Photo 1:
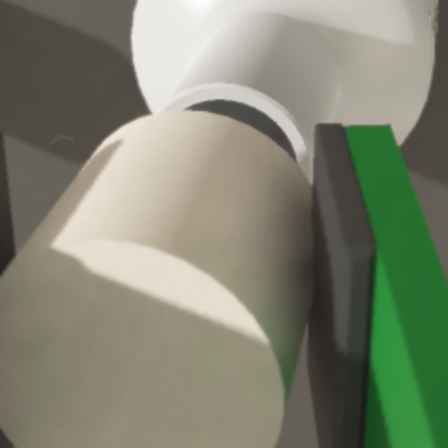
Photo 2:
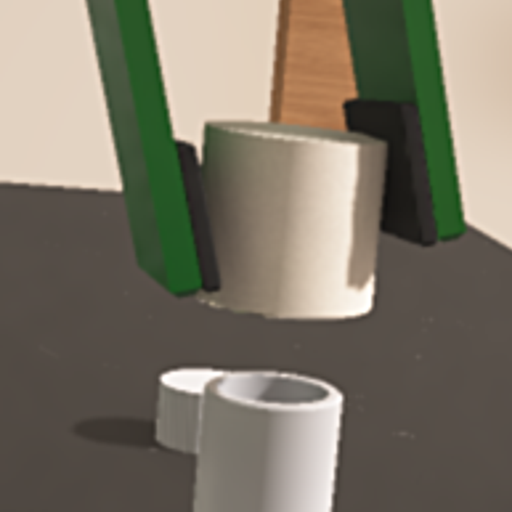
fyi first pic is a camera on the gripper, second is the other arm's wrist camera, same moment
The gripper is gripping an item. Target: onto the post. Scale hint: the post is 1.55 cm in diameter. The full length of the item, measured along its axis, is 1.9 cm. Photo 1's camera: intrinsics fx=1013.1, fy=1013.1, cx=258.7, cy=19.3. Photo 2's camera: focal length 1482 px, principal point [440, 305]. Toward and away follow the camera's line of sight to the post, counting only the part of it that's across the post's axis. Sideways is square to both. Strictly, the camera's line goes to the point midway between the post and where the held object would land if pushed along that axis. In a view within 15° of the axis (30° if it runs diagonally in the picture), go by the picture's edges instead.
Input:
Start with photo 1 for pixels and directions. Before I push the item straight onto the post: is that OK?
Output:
Yes. It's lined up and straight, so guide it straight on.
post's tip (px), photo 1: [226, 165]
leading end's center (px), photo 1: [199, 224]
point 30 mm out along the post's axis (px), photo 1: [118, 395]
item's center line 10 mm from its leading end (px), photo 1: [164, 299]
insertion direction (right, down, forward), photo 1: [0.19, -0.33, 0.92]
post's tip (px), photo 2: [273, 388]
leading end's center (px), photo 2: [280, 300]
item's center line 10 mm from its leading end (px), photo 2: [289, 211]
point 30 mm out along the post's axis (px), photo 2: [297, 122]
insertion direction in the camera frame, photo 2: [-0.11, 0.98, 0.18]
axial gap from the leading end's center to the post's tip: 10.2 mm
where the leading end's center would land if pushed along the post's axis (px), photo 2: [272, 389]
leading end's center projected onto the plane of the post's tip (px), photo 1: [228, 164]
